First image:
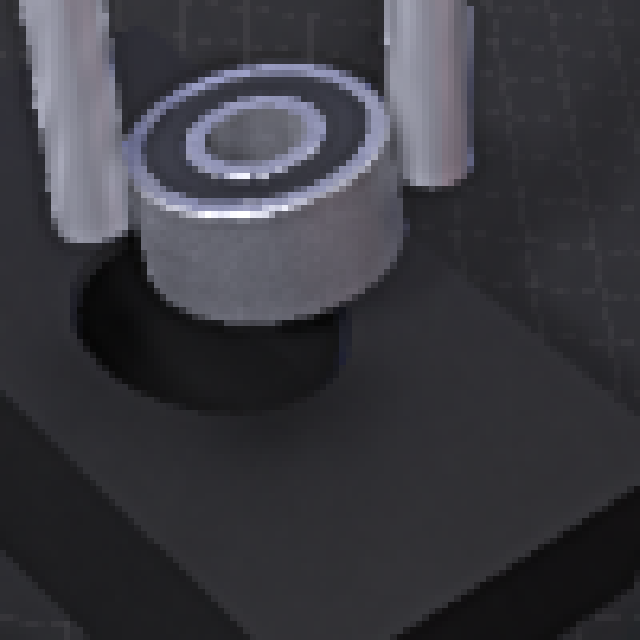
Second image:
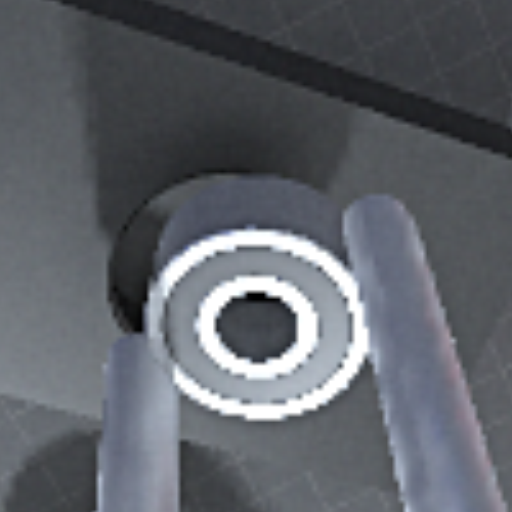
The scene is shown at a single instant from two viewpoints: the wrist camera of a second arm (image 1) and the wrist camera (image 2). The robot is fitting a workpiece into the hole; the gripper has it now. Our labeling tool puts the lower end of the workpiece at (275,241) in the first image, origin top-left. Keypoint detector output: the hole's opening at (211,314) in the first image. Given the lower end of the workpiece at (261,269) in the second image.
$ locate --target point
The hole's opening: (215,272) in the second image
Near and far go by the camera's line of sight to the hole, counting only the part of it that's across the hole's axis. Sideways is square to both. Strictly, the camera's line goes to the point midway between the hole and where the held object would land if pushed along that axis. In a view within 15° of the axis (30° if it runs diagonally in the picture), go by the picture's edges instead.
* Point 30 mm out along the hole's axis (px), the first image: (255,79)
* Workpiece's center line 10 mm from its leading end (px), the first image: (260,160)
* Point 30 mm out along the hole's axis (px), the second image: (279,393)
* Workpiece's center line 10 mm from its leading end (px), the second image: (258,313)
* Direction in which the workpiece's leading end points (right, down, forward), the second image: [0.12, -0.43, 0.89]
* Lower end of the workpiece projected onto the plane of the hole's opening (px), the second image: (243,239)
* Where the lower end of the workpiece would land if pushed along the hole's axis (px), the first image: (262,304)

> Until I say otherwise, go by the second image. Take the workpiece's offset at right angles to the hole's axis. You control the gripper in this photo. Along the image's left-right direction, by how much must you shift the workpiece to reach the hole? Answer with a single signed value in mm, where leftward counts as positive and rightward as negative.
+5 mm

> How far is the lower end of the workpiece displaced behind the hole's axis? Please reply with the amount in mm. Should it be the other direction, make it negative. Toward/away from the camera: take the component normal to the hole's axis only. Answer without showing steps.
-2

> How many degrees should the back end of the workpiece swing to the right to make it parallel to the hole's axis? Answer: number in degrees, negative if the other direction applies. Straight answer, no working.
18
